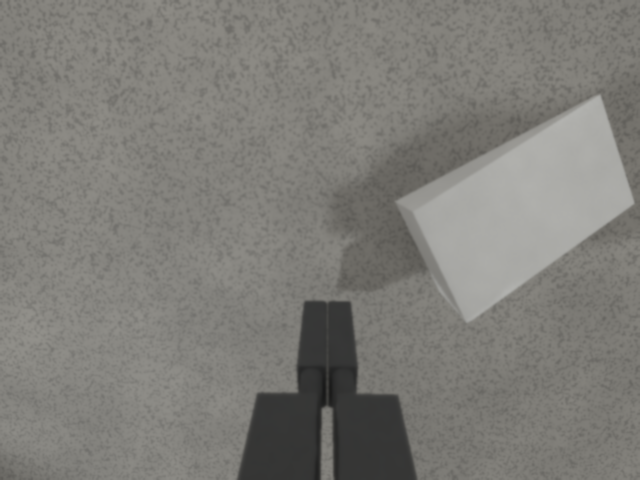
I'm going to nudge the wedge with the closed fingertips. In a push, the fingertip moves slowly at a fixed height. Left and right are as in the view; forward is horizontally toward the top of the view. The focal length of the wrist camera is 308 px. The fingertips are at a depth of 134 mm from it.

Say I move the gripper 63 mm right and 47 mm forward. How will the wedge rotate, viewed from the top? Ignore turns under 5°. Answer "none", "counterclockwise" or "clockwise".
clockwise

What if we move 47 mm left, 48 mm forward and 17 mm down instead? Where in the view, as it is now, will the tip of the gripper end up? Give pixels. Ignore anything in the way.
(223, 204)

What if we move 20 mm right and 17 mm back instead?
(370, 355)

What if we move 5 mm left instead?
(316, 319)

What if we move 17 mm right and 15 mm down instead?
(362, 304)

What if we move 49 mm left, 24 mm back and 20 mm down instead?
(231, 342)

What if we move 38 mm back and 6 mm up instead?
(326, 403)

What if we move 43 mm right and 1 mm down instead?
(427, 320)

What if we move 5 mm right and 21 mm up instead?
(341, 347)
